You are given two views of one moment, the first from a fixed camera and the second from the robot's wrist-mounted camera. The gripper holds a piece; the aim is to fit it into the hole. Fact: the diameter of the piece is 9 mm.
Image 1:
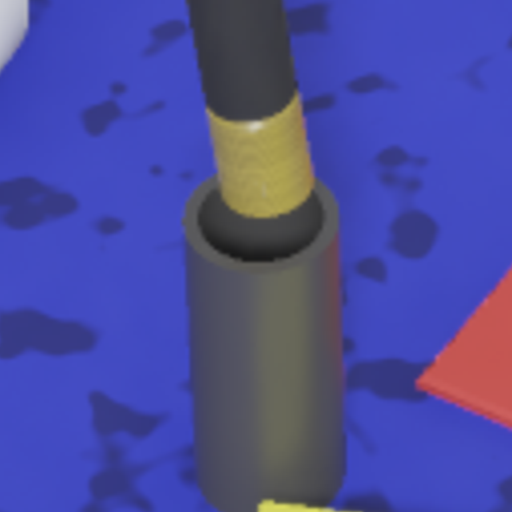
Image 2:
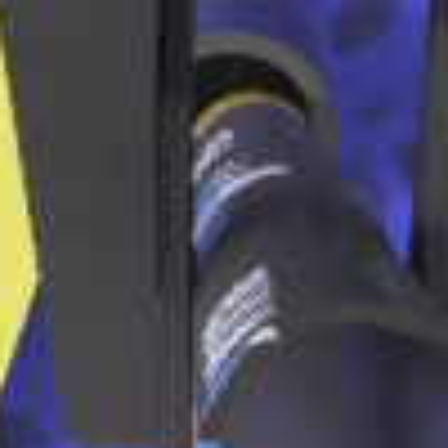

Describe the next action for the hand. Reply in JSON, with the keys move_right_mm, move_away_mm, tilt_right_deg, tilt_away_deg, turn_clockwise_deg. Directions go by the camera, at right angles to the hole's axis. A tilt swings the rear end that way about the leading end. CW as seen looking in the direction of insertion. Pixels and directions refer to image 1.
{"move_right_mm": -0.8, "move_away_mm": -1.6, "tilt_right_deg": 6, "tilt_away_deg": 0, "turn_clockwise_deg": 0}
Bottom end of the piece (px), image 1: (268, 191)
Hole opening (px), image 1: (261, 217)
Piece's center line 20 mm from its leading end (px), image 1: (241, 38)
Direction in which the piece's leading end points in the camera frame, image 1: [0.10, 0.76, 0.64]
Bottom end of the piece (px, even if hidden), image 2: (252, 155)
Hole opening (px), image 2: (231, 137)
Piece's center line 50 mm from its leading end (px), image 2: (275, 226)
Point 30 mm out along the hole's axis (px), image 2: (232, 220)
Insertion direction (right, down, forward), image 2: [-0.02, -0.24, 0.97]
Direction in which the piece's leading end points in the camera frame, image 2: [-0.03, -0.14, 0.99]
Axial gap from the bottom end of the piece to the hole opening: 1.9 mm
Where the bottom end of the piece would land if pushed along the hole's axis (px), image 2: (251, 151)
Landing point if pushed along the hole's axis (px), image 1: (268, 205)
